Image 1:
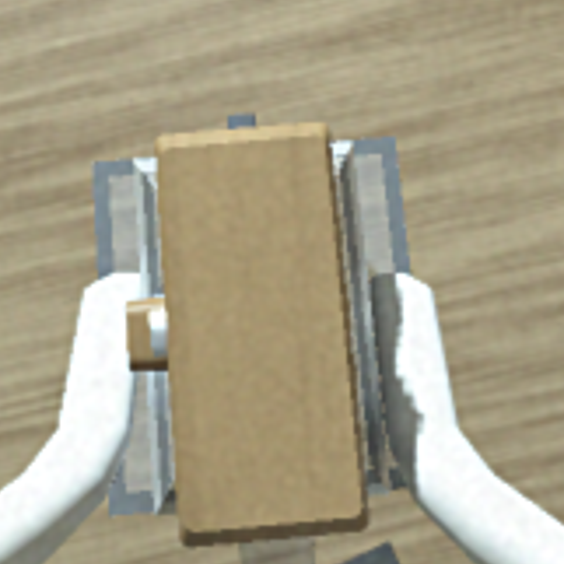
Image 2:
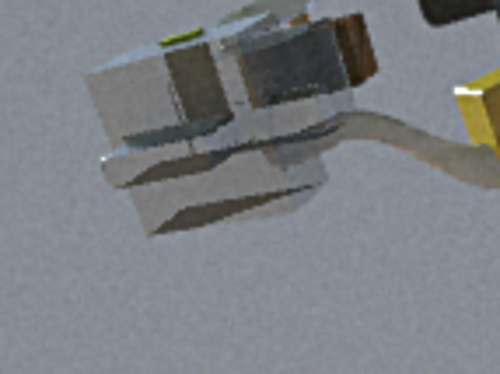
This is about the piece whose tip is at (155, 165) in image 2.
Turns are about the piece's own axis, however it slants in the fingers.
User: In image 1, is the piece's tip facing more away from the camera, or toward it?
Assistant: away

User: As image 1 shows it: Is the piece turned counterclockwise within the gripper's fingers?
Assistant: yes

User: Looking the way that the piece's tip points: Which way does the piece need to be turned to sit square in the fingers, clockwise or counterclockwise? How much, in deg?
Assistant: 5° clockwise

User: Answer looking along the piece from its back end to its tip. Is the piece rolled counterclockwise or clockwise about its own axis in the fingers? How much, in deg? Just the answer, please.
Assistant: 5° counterclockwise
